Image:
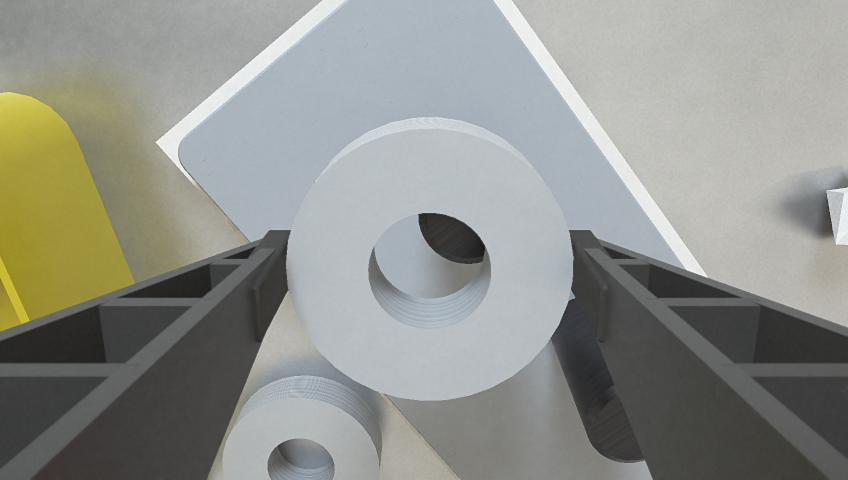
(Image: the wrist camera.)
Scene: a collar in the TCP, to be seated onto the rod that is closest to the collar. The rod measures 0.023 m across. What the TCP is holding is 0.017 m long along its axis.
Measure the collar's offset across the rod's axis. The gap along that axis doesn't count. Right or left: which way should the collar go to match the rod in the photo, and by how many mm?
Right, 9.4 mm

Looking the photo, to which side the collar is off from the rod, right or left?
Left

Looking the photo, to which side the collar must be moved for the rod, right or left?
Right

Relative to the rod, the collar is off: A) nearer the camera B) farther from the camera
B
